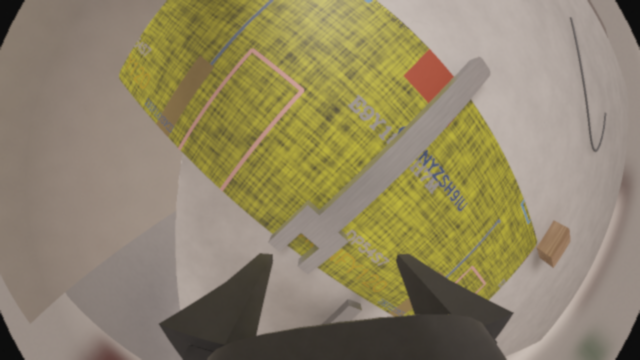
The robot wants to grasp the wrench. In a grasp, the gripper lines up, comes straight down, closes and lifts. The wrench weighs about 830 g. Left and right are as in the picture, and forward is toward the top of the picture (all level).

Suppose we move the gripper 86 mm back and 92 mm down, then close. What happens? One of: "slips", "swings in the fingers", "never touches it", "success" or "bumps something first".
never touches it
